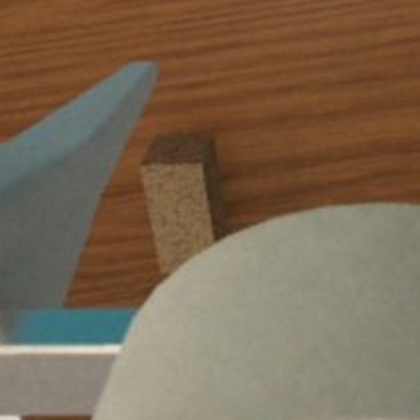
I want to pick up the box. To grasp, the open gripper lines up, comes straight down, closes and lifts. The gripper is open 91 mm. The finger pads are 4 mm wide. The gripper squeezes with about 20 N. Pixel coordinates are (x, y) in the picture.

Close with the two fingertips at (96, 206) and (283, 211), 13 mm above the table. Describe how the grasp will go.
It's held firmly, and lifts cleanly.
